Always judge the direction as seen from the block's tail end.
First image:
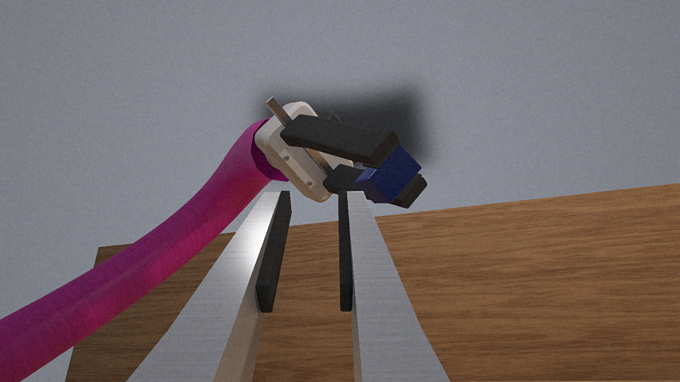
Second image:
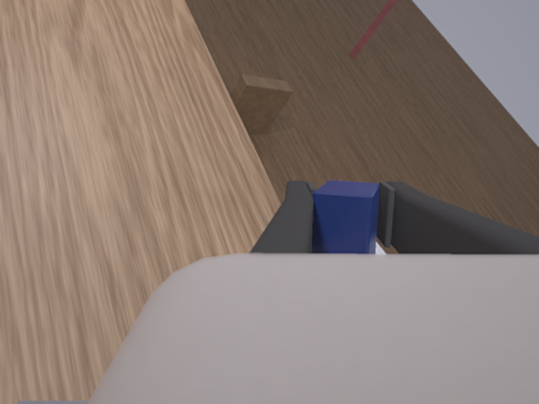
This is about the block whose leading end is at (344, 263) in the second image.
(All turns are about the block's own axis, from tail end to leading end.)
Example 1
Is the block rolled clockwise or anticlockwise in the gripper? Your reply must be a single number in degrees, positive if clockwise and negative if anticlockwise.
20
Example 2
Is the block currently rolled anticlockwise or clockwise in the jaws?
Clockwise
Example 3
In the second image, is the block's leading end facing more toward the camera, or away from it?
Away
